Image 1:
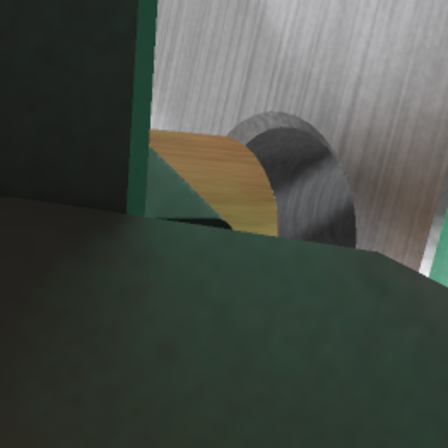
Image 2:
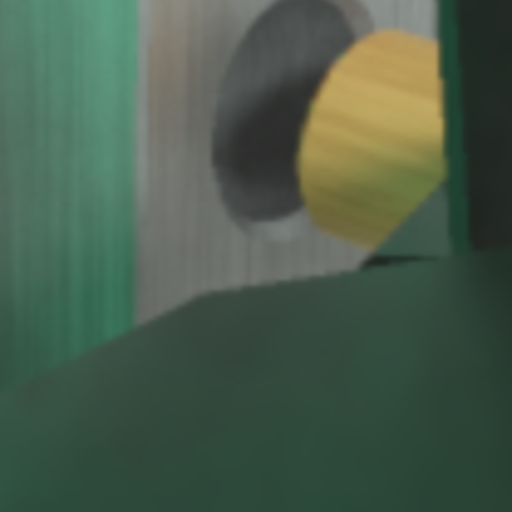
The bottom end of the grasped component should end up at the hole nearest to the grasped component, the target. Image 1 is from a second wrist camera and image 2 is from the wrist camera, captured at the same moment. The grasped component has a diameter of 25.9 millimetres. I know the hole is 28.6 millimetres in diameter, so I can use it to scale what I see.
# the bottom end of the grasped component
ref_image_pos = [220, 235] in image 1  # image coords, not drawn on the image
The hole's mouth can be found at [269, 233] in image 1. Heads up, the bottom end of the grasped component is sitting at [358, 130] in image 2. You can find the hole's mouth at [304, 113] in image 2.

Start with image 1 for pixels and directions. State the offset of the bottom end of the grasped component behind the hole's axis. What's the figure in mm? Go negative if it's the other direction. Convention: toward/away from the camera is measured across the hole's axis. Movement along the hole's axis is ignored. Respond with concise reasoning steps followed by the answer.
Image 1: leading end at [220, 235], hole at [269, 233]
Image 2: leading end at [358, 130], hole at [304, 113]
Let g be the gap along the axis, d the offset away from image 1's camera, and s the offset downward in image 1
s ≈ 0.2 mm
In image 1 it looks 6.1 mm out along the axis: 0.77 g + 0.63 d = 6.1
In image 2 it looks 0.2 mm across the axis (down is positive): -0.67 d - 0.74 s = 0.2
Solving: g = 8.3 mm, d = -0.5 mm
=> -0.5
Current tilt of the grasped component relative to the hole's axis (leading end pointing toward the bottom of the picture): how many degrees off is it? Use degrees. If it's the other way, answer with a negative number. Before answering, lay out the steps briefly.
Leading end at [220, 235]
10 mm back along its center line: [157, 231]
If it were straight, that would be at [156, 235]
The difference has a component of 4.1 px toward the top of the picture
At about 7.85 px/mm, that's 4.1 / 7.85 = 0.5 mm
Its back end leans asin(0.5 / 10) = 3° that way, so its leading end points toward the bottom of the picture
=> +3
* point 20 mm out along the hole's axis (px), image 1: [143, 234]
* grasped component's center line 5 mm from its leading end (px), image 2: [393, 142]
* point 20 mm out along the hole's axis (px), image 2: [444, 153]
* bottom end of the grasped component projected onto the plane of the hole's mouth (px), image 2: [301, 114]
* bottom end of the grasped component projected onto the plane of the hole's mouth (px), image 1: [271, 235]
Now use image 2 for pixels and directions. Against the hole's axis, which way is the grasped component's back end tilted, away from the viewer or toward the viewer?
away
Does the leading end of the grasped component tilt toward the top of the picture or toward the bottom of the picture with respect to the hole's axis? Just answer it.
up
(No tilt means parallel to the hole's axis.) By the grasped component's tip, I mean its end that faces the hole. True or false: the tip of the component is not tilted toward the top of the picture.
False
